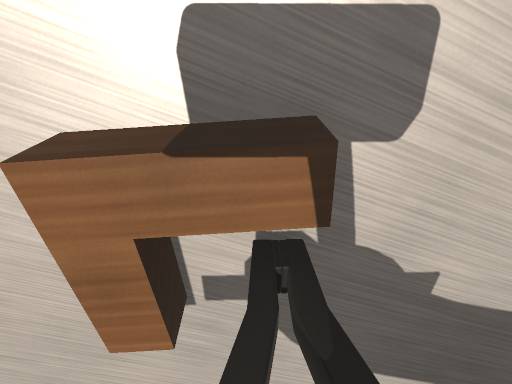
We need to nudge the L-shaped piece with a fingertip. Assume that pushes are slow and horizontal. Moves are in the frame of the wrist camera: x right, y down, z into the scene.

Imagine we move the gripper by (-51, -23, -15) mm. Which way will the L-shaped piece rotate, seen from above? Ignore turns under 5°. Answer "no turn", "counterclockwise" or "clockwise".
no turn

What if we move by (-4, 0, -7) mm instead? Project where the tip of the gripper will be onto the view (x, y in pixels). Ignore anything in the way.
(266, 256)
